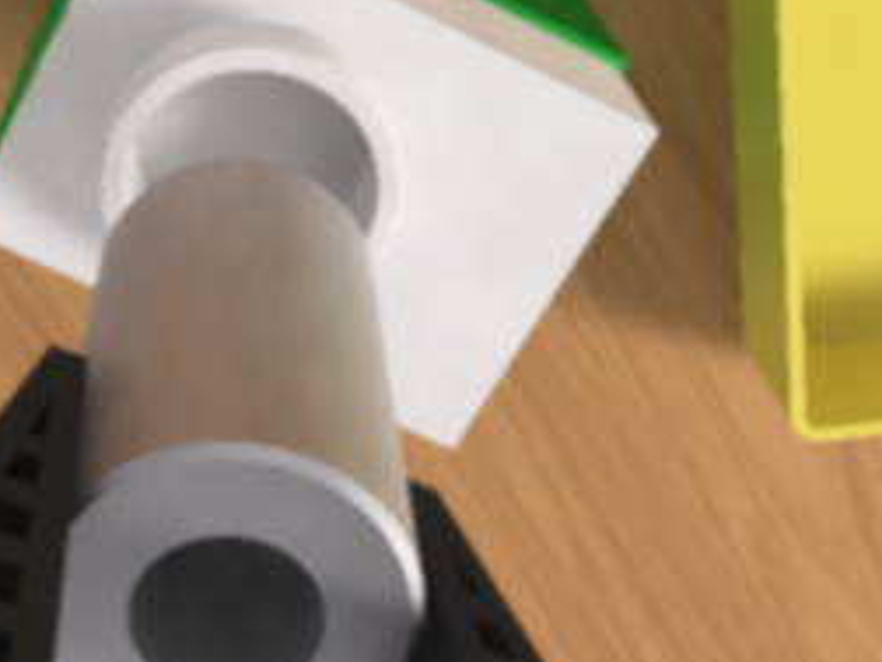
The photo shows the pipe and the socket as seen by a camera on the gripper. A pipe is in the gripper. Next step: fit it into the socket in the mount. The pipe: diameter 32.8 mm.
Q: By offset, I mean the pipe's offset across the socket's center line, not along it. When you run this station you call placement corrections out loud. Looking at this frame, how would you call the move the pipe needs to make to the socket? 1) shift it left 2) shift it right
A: 2
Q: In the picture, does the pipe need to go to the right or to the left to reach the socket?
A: It needs to go to the right.
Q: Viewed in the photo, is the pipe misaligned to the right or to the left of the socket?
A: Left
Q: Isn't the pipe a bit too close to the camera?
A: No
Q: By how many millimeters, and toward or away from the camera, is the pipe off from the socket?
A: 3.1 mm away from the camera.
